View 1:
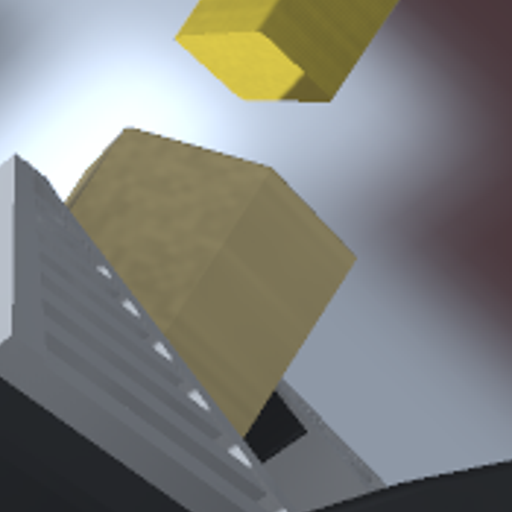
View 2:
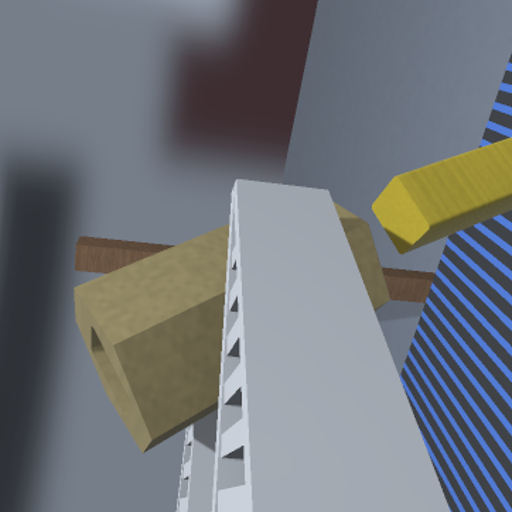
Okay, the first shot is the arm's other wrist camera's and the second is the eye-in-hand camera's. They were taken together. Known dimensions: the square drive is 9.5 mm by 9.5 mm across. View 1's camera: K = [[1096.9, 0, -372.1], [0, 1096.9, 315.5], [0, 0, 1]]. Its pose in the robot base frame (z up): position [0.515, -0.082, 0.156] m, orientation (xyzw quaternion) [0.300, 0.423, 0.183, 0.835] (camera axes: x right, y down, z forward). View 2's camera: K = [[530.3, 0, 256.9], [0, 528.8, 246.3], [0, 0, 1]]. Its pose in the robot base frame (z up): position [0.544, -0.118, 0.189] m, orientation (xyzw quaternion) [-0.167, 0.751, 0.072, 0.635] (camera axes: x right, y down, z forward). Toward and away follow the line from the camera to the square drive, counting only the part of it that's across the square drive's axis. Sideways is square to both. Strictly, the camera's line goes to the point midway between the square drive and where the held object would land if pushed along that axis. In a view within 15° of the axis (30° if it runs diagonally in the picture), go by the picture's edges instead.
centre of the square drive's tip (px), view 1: [250, 68]
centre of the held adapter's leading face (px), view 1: [211, 208]
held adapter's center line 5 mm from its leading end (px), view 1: [179, 258]
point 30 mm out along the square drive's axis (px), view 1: [44, 375]
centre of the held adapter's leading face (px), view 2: [336, 258]
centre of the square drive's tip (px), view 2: [398, 216]
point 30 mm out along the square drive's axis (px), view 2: [221, 282]
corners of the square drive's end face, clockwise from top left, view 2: [396, 174], [430, 227], [400, 256], [370, 206]
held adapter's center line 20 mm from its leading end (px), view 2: [222, 316]
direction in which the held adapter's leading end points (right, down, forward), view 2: [0.81, -0.37, 0.46]
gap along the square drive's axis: 11.4 mm
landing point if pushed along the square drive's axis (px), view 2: [396, 235]
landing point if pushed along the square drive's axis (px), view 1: [291, 89]
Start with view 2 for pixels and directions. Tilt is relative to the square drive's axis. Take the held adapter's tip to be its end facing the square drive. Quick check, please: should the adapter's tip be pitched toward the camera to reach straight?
Yes
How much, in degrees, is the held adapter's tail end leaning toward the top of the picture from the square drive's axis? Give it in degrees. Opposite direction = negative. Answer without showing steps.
-5
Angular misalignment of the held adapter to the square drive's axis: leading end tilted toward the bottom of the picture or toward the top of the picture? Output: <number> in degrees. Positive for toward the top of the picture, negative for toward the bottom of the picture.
5
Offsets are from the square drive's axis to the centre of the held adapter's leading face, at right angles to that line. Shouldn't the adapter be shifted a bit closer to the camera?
Yes
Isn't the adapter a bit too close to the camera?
No
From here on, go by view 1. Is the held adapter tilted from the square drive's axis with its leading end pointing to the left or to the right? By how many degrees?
1° left
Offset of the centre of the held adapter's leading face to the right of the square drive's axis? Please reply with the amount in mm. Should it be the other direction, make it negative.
3.5
